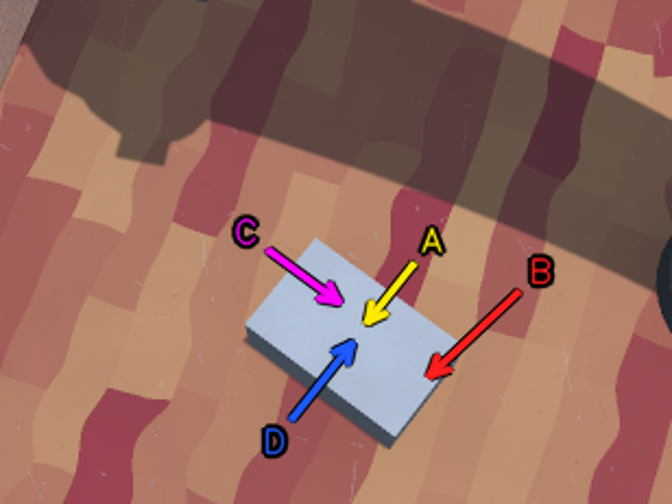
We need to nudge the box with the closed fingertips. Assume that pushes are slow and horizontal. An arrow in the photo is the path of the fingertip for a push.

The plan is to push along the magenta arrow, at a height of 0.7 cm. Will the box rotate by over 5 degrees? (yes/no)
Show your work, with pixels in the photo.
The push goes from [269, 250] to [338, 301].
In the photo, it goes mostly right.
The center of mass is at [353, 345]. Projected to the push's height, it's at [352, 350].
The push's line passes above the center of mass.
Pushing right, above the center of mass, turns it clockwise.
Answer: yes
